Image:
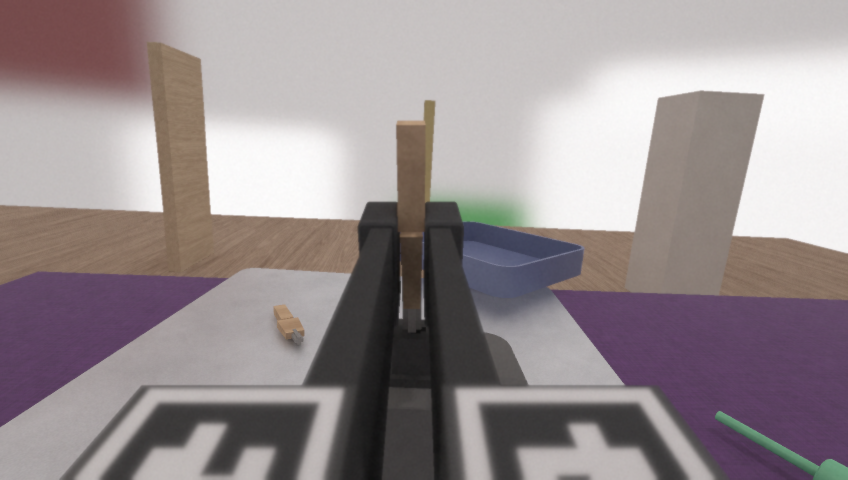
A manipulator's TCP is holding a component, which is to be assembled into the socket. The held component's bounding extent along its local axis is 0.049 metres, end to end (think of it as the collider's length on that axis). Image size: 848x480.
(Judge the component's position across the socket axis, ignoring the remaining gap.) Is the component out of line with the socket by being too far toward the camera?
Yes

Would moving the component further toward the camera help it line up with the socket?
No

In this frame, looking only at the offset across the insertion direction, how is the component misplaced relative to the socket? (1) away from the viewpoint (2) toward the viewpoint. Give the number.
2

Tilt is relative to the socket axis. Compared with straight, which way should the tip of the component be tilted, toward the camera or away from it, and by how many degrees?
Toward the camera, 8.9°

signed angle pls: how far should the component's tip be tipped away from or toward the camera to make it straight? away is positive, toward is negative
-8.9°

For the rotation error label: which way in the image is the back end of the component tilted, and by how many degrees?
Left, 2.6°

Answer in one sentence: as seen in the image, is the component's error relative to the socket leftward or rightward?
Its error is leftward.
